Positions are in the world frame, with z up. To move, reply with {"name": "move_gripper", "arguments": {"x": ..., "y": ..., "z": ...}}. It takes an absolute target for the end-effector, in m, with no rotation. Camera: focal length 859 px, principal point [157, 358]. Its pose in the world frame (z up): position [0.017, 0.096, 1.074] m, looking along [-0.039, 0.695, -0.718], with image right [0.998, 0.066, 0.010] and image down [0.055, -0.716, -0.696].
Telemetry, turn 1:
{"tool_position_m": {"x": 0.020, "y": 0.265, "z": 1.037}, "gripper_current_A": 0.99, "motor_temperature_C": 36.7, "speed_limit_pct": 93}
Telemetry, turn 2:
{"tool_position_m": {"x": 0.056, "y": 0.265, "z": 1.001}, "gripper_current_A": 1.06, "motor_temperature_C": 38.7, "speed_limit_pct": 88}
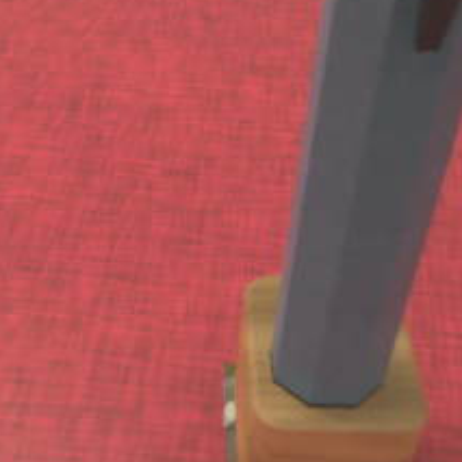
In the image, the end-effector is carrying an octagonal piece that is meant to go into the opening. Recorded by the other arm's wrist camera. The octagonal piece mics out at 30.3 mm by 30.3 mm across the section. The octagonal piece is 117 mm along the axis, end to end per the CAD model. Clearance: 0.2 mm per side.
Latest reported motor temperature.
38.7 C

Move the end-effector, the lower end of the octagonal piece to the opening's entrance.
{"name": "move_gripper", "arguments": {"x": 0.056, "y": 0.265, "z": 1.001}}
